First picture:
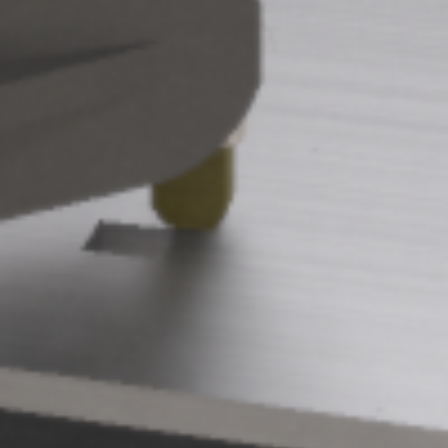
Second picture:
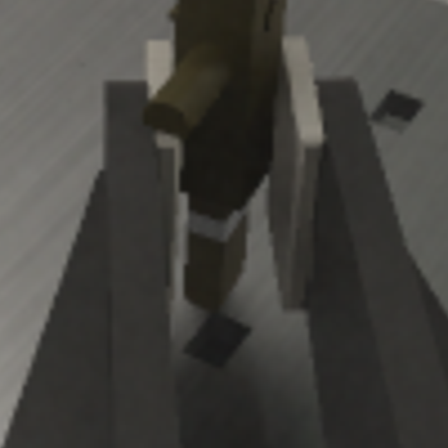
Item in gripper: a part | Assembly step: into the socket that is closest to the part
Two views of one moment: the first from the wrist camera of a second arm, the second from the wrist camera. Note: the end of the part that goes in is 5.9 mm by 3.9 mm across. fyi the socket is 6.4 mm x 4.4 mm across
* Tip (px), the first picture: (194, 220)
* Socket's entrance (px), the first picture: (129, 240)
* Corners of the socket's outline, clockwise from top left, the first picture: (99, 220), (177, 230), (160, 260), (81, 250)
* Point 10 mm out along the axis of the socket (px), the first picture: (121, 127)
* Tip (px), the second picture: (212, 297)
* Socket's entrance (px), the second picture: (217, 339)
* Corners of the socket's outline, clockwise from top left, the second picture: (213, 310), (253, 328), (220, 369), (180, 351)
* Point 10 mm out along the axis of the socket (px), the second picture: (225, 268)
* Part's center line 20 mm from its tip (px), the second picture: (223, 140)
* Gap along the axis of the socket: 0.5 mm
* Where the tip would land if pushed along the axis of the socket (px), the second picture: (212, 301)
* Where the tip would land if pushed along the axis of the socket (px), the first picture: (194, 226)

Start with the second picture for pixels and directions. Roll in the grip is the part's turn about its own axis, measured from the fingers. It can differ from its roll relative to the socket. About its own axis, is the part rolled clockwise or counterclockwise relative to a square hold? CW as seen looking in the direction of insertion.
Clockwise

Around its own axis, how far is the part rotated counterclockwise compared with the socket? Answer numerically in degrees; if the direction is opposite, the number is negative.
5

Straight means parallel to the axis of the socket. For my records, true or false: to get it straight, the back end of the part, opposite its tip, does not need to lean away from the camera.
True

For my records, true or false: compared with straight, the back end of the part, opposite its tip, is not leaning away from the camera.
False

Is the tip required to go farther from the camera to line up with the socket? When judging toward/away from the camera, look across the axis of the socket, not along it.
No

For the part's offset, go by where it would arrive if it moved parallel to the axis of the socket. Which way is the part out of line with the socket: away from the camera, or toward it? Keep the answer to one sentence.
It is out of line away from the camera.

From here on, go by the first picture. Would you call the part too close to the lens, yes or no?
No

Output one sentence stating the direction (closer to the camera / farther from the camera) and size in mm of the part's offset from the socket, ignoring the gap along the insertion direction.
The part is 1.4 mm farther from the camera.

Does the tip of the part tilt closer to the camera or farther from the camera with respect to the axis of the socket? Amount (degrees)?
2 deg closer
